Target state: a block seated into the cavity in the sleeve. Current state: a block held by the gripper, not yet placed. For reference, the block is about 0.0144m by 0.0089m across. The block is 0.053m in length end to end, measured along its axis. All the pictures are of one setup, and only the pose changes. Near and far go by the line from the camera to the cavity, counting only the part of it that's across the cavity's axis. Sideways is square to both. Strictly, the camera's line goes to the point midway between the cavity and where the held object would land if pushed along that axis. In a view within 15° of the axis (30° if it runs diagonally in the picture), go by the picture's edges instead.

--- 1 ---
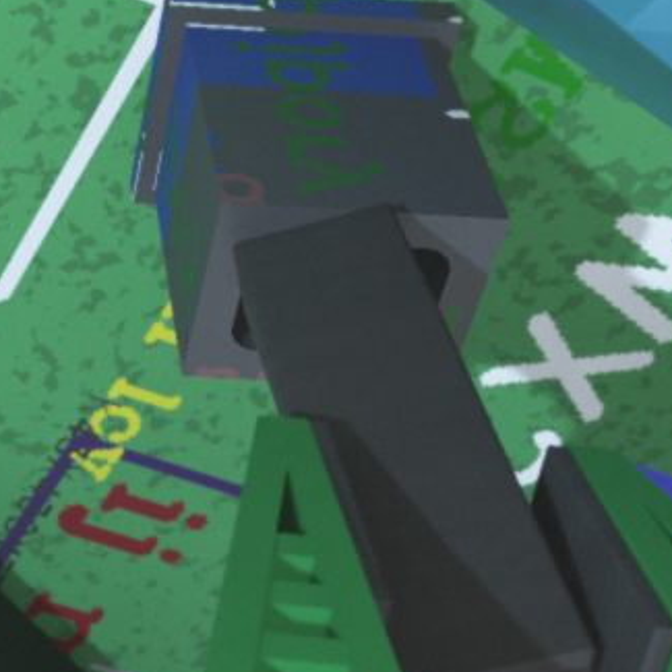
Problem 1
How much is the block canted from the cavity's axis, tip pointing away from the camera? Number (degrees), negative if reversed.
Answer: -3
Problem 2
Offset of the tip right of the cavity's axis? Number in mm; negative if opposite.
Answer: -1.1
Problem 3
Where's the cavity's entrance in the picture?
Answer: [338, 301]
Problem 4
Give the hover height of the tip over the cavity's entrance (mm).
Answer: 1.0 mm

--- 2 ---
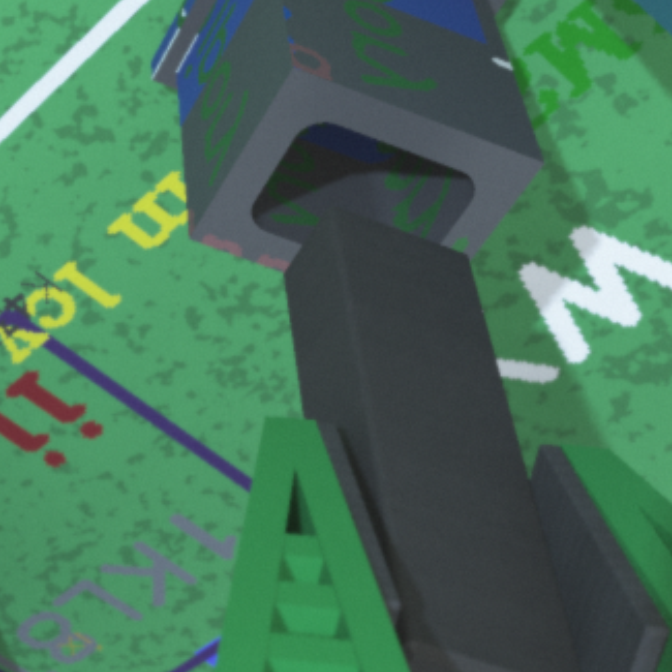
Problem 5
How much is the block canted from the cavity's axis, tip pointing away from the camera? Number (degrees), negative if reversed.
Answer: 0
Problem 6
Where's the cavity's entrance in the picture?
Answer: [361, 202]
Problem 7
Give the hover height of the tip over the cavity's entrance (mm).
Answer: 9.9 mm

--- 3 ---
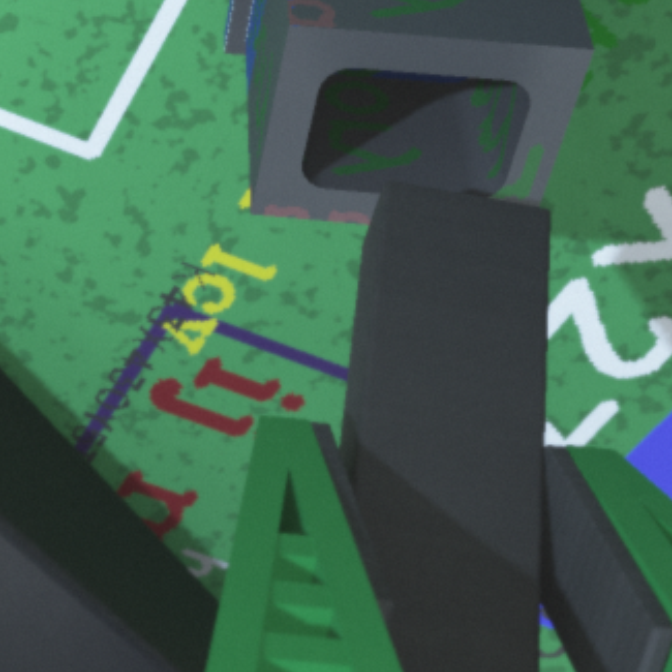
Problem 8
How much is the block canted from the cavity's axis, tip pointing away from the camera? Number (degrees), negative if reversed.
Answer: -6
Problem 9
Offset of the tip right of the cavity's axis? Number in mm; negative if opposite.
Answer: 2.4
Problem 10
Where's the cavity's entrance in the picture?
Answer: [413, 136]
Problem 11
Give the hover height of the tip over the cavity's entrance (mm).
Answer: 8.9 mm

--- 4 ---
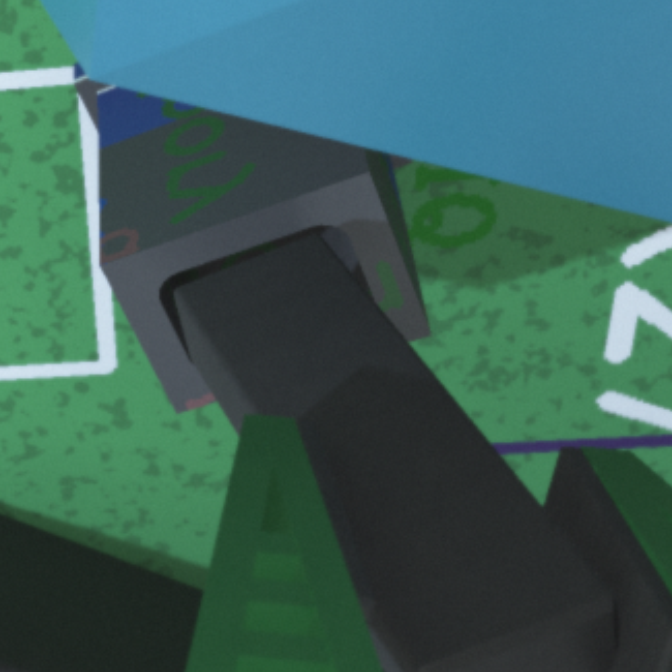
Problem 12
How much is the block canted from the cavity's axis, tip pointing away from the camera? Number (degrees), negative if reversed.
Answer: 3
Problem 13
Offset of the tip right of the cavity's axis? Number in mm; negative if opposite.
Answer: -1.3
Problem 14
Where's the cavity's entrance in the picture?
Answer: [266, 301]
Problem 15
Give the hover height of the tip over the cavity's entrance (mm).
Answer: 5.1 mm

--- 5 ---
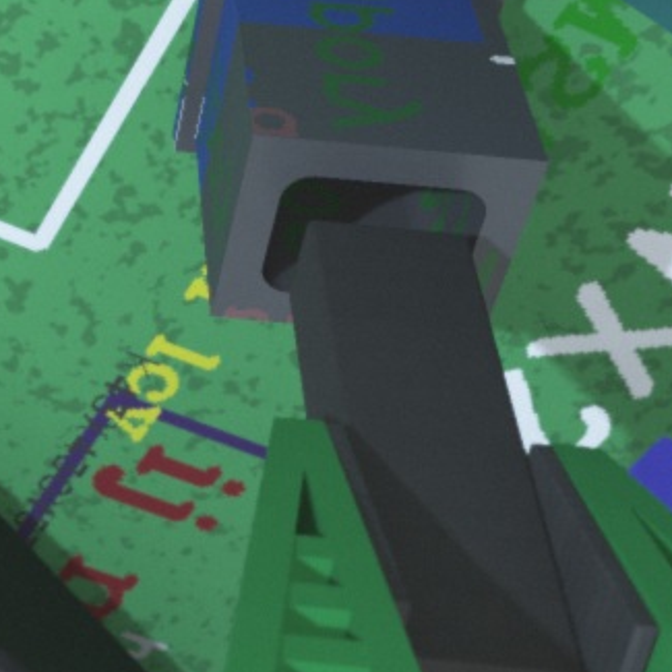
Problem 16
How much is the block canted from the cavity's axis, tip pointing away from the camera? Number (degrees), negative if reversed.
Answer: 0
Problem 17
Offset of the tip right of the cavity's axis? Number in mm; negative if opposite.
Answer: 0.0
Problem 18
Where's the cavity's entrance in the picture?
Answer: [371, 242]
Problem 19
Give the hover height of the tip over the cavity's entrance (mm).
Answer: 3.0 mm

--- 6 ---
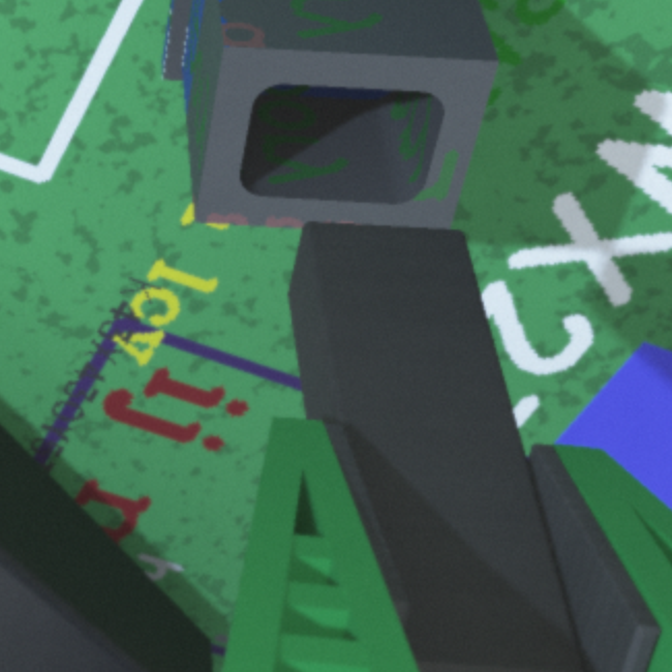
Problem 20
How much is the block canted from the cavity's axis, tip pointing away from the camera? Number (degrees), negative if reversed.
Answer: 0
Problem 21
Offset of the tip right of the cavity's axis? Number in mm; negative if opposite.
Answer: 1.0
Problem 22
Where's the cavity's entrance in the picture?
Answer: [339, 145]
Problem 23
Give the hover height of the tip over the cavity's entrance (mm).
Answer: 20.1 mm

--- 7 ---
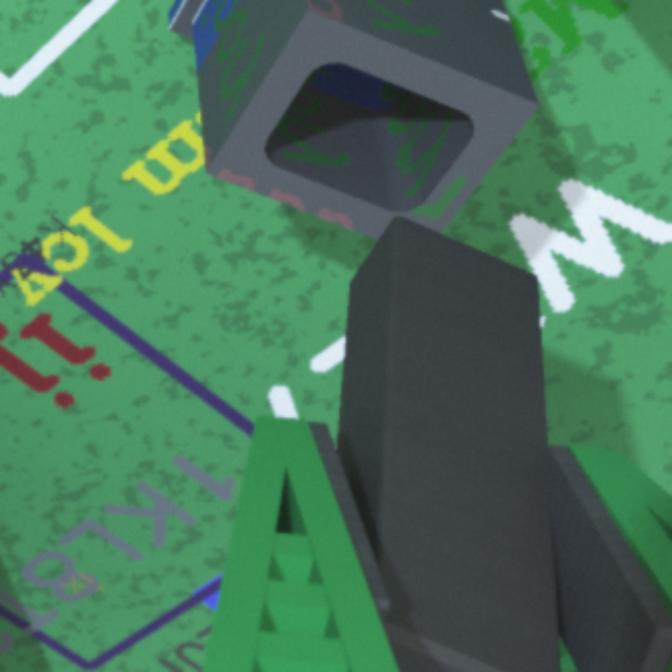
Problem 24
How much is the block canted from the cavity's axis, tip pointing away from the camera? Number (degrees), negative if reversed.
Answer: 5
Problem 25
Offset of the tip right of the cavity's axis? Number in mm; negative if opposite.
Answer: 3.8
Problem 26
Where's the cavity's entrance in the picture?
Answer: [368, 139]
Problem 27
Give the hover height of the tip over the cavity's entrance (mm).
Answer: 24.7 mm
